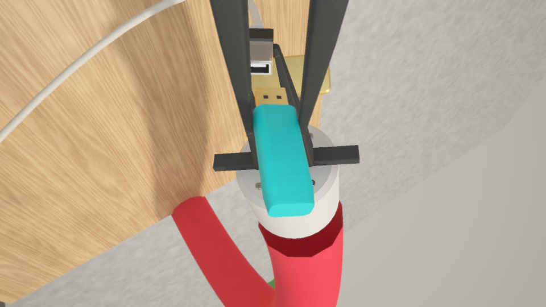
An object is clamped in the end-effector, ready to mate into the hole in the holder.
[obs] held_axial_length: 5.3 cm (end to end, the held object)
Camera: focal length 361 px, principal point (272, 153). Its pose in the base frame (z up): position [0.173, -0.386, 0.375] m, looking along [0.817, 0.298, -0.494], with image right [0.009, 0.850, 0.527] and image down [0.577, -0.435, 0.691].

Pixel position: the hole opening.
(254, 68)
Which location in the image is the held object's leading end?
(269, 90)
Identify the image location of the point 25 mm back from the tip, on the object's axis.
(278, 139)
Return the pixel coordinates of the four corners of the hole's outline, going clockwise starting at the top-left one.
(239, 63), (269, 64), (269, 73), (239, 72)
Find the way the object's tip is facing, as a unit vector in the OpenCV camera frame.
[-0.14, -0.81, 0.57]
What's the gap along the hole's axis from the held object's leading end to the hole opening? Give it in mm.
12 mm
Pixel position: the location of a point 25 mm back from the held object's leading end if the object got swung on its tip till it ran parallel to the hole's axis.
(267, 140)
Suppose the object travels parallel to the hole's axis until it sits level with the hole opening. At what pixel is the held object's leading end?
(270, 70)
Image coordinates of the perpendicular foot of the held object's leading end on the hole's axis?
(252, 89)
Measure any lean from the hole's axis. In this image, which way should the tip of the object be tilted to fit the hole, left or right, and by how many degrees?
Right, 9 degrees
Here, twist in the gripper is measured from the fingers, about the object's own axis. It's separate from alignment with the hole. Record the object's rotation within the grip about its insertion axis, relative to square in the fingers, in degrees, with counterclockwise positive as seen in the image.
-10°
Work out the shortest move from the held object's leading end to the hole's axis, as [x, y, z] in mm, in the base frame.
[-0.8, -5.7, -3.7]
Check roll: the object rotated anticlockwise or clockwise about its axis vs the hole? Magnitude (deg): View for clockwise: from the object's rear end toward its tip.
10° clockwise
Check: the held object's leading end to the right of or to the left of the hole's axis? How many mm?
7 mm right
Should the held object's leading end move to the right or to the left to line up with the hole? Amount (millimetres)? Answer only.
7 mm left
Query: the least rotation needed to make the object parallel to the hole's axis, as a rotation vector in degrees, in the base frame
[9, 0, 0]
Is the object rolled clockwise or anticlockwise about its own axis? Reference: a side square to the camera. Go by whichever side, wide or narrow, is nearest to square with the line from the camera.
Clockwise
